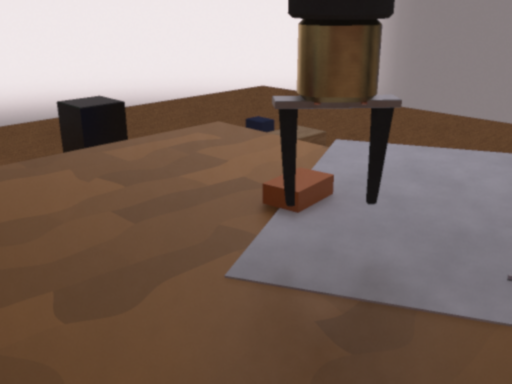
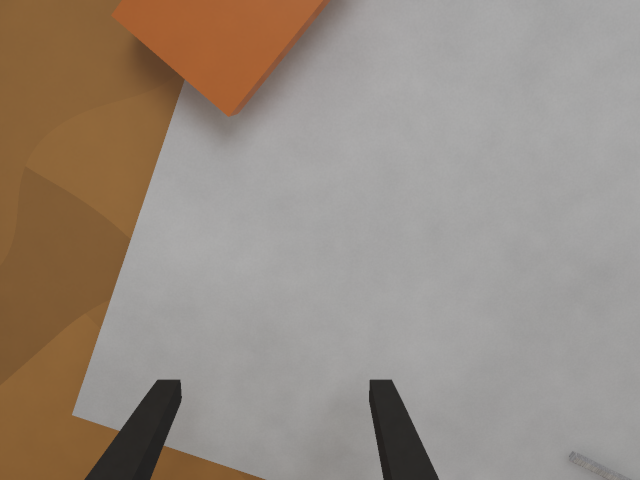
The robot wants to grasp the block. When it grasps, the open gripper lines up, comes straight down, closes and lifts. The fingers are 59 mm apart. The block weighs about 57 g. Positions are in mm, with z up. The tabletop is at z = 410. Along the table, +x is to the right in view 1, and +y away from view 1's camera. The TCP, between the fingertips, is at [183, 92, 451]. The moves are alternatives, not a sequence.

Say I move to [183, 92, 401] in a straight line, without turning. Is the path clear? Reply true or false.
false

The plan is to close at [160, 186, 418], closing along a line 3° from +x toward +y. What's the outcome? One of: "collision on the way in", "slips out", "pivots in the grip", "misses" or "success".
slips out

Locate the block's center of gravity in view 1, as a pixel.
[298, 188]

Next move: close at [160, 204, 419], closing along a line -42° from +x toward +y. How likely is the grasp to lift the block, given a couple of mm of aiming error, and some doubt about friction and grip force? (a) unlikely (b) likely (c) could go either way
b

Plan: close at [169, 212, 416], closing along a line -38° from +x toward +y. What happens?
It's held firmly, and lifts cleanly.

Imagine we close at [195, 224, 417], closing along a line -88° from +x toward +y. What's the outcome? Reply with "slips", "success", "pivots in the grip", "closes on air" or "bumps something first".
slips

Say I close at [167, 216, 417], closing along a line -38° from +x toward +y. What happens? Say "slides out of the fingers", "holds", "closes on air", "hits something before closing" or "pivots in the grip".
holds

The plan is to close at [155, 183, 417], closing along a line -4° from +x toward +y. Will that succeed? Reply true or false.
false

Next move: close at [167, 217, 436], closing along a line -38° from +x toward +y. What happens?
The fingers miss it, and close on air.

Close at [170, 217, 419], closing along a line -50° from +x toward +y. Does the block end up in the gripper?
Yes
